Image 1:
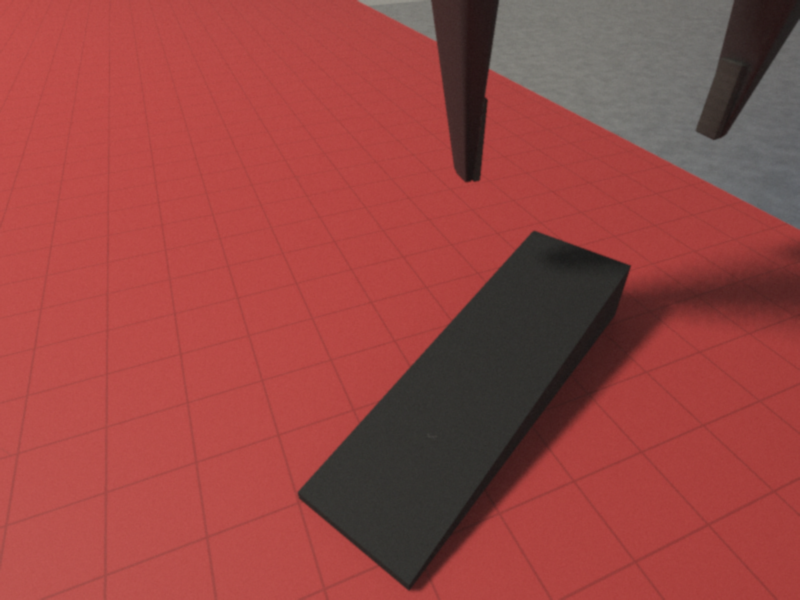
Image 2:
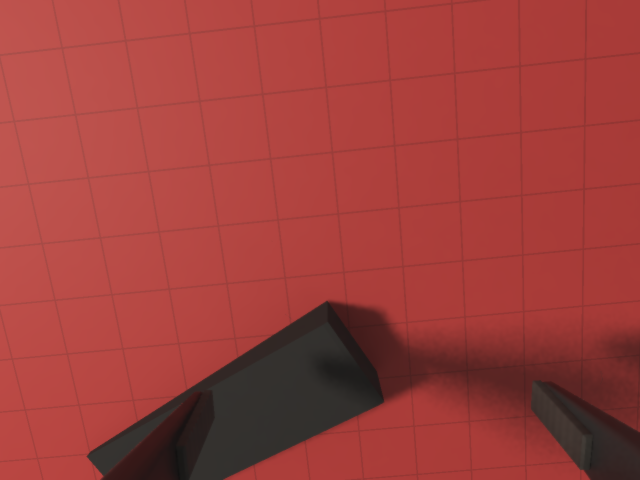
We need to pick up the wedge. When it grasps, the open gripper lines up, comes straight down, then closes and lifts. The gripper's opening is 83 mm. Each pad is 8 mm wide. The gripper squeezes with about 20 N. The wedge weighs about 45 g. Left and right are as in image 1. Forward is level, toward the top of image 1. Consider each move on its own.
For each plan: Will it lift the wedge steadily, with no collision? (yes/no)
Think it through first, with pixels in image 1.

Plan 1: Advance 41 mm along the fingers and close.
Open fingertips: (464, 287) and (665, 241)
Their height above the table: 11 mm
Way in: clear.
The fingers overlap it by 11 mm from their tips.
They only catch its edge, so the first finger pushes it aside.
Answer: no

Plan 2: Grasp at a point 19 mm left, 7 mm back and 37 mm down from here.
Open fingertips: (407, 291) and (623, 242)
Their height above the table: 15 mm
Way in: clear.
The fingers overlap it by 6 mm from their tips.
They meet a corner or a slope.
That's too steep for friction to hold.
Answer: no

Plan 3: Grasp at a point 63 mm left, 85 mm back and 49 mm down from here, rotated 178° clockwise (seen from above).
Open fingertips: (217, 559) and (540, 441)
Their height above the table: 3 mm
Way in: clear.
The fingers overlap it by 8 mm from their tips.
They meet a corner or a slope.
That's too steep for friction to hold.
Answer: no

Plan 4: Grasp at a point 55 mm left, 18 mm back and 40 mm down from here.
Open fingertips: (292, 320) and (528, 267)
Their height above the table: 12 mm
Way in: a finger hits the wedge at (538, 241).
Answer: no

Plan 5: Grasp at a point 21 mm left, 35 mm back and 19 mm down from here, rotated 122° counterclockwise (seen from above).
Open fingertips: (424, 224) and (699, 334)
Their height above the table: 33 mm
Way in: clear.
Between the pads: nothing. They close 16 mm short of it.
Answer: no
